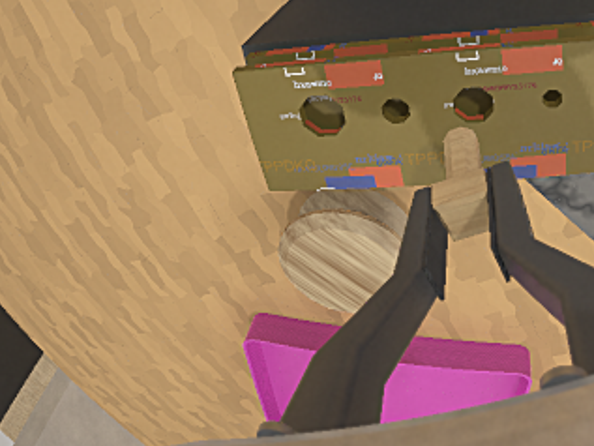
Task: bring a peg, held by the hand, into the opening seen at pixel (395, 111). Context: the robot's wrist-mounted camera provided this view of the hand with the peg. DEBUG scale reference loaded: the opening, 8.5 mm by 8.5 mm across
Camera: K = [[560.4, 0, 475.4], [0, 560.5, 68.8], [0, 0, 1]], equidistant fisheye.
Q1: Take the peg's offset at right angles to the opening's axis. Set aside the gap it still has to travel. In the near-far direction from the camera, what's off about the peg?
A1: It's too near the camera.

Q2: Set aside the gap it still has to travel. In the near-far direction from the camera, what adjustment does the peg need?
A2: Move it farther from the camera.

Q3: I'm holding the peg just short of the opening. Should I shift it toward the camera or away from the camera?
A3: I should shift it away from the camera.

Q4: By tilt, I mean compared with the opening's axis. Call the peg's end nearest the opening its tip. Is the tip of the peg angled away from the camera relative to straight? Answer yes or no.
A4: no

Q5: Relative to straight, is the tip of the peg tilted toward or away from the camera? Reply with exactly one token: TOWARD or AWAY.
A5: TOWARD

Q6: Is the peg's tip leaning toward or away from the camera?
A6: It's leaning toward the camera.

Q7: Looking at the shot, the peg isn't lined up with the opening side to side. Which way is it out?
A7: Right

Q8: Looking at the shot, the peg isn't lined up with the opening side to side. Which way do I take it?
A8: Left

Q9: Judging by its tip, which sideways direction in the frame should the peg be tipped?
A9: Right

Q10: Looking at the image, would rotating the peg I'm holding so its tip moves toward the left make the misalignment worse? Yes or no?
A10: Yes
